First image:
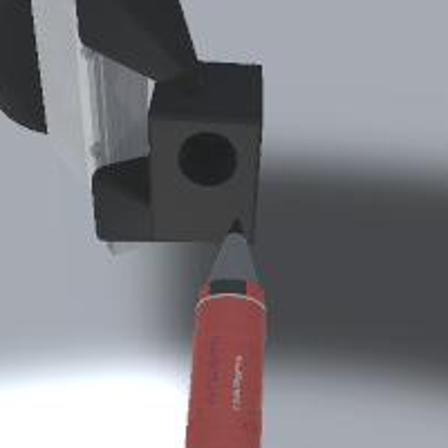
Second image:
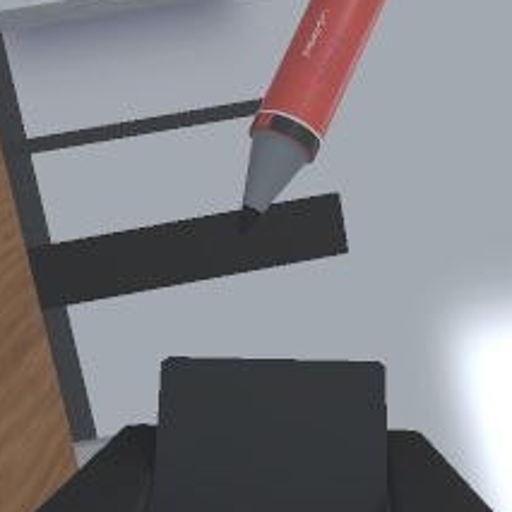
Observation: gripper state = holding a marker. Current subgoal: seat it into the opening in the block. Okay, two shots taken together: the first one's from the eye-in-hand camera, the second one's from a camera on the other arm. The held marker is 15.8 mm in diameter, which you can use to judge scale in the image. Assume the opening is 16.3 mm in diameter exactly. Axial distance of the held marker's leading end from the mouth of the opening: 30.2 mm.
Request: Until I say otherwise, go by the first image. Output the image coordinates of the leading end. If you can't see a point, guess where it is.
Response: (236, 220)
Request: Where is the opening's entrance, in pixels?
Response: (207, 159)
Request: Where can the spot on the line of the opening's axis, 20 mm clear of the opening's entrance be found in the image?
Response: (203, 197)
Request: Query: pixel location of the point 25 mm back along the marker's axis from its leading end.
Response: (231, 311)
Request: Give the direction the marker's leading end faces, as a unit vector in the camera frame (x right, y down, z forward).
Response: [0.04, -0.89, 0.45]
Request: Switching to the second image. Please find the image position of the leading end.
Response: (241, 231)
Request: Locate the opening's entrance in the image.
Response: (234, 367)
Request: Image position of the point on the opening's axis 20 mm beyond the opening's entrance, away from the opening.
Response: (238, 268)
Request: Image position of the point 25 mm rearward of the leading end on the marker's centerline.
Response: (287, 131)
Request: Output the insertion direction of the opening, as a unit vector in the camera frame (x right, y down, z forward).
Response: [-0.02, 0.97, -0.23]
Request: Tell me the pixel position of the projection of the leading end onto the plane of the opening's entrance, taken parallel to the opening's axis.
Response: (236, 371)
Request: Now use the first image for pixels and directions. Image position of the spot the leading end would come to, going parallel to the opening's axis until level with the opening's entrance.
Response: (238, 160)
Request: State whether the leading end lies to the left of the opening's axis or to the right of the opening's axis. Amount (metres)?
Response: 0.0084 m right
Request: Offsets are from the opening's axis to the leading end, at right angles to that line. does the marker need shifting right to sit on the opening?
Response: no
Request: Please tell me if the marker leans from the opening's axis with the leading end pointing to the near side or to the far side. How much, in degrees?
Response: 22° to the near side
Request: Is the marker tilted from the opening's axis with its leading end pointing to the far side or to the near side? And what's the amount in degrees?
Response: 22° to the near side
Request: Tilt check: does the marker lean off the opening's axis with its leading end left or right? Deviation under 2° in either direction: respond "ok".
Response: ok
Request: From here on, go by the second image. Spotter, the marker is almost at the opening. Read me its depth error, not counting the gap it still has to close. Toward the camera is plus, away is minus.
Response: -8.5 mm
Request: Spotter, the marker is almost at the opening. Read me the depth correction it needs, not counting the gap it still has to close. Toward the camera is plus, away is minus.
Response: +8.5 mm
